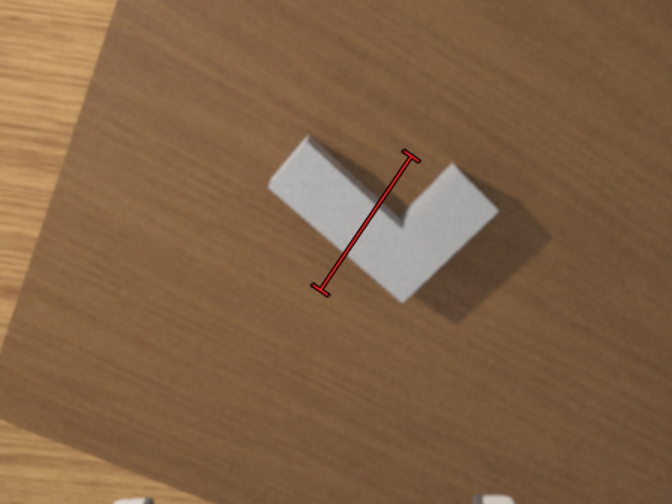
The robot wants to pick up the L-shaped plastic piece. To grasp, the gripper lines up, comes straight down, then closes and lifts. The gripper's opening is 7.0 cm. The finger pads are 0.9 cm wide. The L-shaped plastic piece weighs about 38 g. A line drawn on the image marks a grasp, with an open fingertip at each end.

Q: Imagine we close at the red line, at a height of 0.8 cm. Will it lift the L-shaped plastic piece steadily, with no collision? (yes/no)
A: yes
